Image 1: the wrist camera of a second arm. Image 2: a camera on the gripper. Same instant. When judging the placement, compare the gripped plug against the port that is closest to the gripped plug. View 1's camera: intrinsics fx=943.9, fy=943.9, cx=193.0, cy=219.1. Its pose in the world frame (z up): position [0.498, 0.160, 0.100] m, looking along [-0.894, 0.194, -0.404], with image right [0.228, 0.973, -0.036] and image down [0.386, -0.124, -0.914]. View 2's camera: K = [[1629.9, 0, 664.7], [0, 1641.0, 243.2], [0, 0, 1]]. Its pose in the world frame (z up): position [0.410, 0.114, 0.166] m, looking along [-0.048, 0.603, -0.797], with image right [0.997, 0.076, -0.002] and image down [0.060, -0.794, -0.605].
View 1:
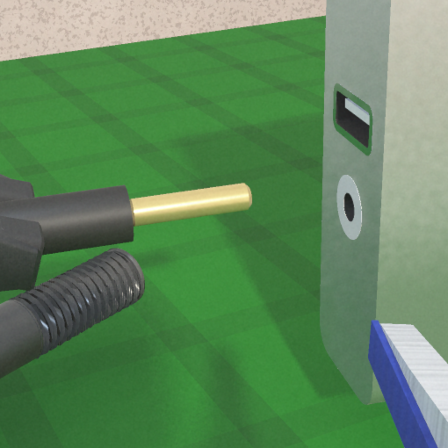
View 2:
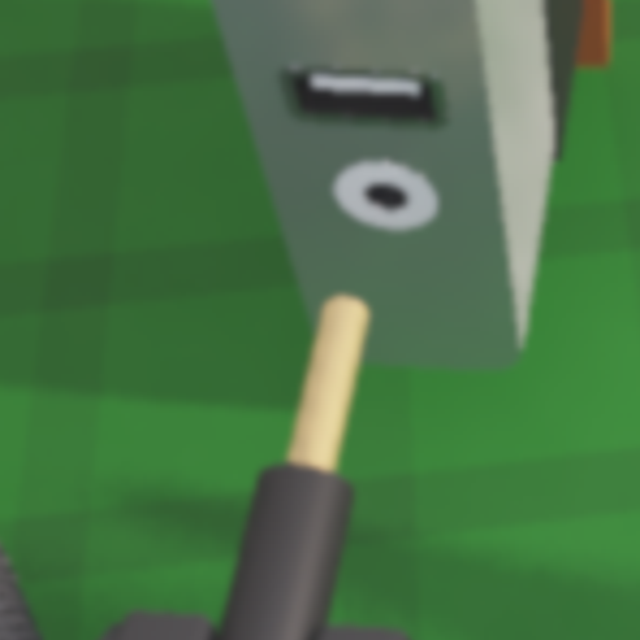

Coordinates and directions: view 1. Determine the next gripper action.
Shift the gripped plug 0.4 cm down in the image and 0.1 cm away from the camera. Then guide it straight in.
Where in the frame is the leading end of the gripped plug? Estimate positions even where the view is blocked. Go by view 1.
(249, 195)
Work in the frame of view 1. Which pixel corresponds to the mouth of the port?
(349, 207)
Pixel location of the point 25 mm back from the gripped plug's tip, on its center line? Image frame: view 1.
(79, 220)
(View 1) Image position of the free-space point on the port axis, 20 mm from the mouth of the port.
(221, 223)
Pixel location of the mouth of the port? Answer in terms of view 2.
(386, 196)
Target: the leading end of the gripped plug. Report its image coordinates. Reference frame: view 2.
(347, 305)
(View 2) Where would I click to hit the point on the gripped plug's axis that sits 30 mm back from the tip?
(274, 623)
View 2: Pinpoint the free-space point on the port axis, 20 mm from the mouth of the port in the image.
(346, 370)
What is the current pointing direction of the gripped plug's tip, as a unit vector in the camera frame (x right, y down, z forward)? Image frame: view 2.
[0.08, -0.81, 0.59]
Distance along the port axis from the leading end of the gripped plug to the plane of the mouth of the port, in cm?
1.6 cm
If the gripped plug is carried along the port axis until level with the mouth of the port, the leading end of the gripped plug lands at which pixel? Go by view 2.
(379, 171)
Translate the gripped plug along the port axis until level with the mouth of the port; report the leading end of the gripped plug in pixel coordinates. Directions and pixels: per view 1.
(349, 183)
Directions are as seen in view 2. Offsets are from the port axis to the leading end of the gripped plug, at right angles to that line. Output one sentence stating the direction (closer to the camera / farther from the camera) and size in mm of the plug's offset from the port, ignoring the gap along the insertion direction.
The plug is 4 mm closer to the camera.
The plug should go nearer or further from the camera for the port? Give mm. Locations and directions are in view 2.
Further, 4 mm.
